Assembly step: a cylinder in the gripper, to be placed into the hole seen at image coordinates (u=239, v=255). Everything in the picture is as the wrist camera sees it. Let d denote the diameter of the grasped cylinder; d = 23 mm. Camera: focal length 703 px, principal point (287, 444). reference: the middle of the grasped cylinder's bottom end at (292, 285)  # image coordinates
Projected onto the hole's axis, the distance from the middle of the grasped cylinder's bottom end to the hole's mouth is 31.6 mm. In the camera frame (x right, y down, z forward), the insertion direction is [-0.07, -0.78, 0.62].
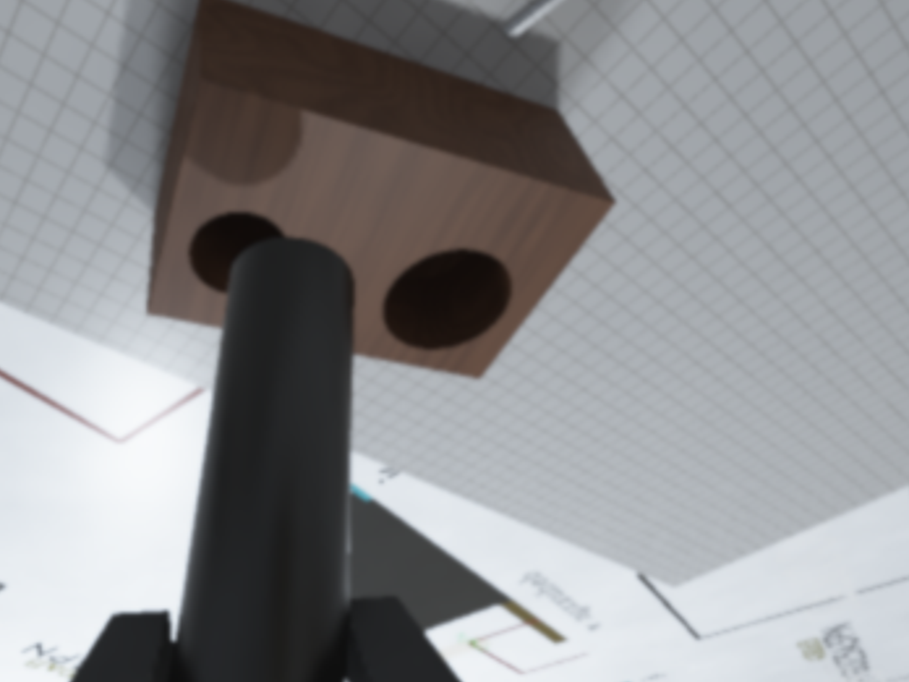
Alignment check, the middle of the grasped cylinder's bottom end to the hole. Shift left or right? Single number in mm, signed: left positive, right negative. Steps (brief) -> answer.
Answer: Tip at (292, 285), hole at (239, 255)
Gap along the axis ≈ 31.6 mm
Pushed straight in, it lands at (281, 189)
Its miss has a component of 46.3 px right
Scale that way ≈ 4.55 px/mm
Offset = 46.3 / 4.55 = 10.2 mm
Answer: 10.2

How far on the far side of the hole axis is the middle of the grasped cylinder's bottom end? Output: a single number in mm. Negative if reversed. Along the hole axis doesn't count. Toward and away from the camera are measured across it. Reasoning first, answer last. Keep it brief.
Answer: Tip at (292, 285), hole at (239, 255)
Gap along the axis ≈ 31.6 mm
Pushed straight in, it lands at (281, 189)
Its miss has a component of 63.1 px towards the camera
Scale that way ≈ 3.93 px/mm
Offset = 63.1 / 3.93 = 16.1 mm
Answer: -16.1

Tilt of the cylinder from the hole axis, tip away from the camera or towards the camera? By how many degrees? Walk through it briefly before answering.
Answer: If it were straight, the cylinder would be seen about 39° from end-on
It's seen about 45° from end-on
Its tail end leans 45 - 39 = 6° away from the camera, so its tip points towards the camera
Answer: 6° towards
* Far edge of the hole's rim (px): (244, 295)
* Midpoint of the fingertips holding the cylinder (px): (257, 639)
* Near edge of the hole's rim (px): (234, 211)
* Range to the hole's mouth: 16.7 cm
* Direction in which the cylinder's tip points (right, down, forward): [0.07, -0.84, 0.53]
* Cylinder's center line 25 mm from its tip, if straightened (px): (303, 385)
